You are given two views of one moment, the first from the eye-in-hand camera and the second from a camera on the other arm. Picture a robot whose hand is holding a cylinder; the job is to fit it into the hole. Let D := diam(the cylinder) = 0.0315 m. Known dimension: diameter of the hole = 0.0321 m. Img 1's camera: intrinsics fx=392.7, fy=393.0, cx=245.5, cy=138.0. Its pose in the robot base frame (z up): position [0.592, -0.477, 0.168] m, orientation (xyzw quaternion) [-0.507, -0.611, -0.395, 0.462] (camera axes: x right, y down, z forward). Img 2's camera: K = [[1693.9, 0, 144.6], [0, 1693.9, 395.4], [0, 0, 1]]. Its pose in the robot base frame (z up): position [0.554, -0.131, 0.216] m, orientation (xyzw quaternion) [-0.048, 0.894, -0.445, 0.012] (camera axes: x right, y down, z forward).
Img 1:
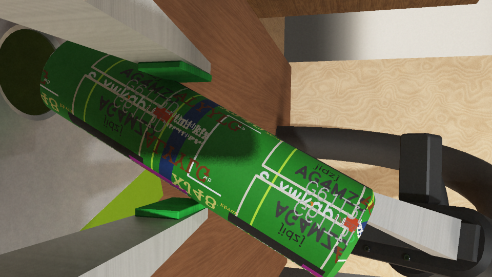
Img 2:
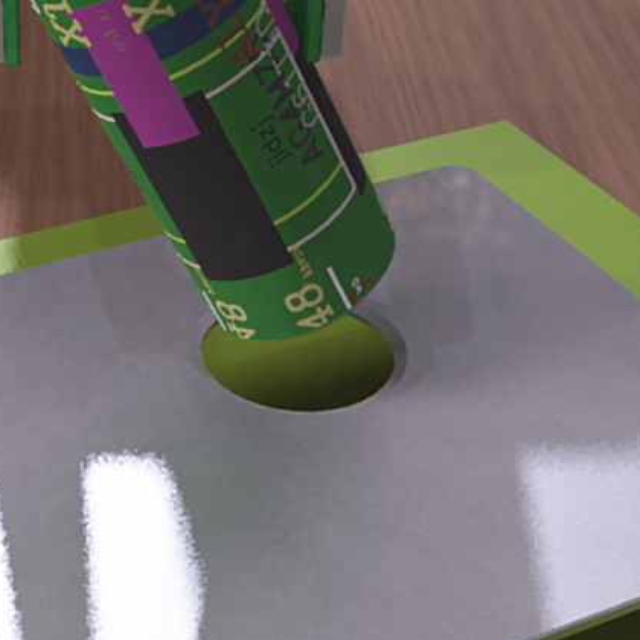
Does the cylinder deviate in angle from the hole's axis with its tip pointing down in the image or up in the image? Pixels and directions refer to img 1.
up

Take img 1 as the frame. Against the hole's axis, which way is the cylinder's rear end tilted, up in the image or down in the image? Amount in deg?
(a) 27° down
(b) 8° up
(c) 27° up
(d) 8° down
a
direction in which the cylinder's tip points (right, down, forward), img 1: [-0.85, -0.48, 0.23]

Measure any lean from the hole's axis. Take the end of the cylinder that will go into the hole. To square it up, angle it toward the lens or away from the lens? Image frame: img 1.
Toward the lens
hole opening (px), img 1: [36, 72]
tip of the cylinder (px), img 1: [72, 72]

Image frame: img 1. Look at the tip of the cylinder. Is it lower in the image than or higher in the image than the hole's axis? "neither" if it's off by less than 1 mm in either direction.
neither
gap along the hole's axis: 14.6 mm

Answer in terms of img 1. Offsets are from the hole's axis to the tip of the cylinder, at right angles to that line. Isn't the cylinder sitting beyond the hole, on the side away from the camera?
Yes

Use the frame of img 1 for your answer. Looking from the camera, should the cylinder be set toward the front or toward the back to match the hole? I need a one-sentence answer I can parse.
It should be set toward the front.
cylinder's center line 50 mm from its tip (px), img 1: [181, 136]
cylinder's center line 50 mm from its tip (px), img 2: [170, 24]
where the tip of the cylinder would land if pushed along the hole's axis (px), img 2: [300, 353]
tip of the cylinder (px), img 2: [307, 279]
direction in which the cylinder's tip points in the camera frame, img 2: [0.45, 0.69, 0.57]
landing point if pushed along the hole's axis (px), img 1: [40, 73]
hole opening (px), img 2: [298, 347]

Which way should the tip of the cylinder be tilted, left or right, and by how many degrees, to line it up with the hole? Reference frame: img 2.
Left, 27 degrees

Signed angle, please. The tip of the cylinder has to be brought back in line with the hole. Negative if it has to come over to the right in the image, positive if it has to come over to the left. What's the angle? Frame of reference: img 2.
27°
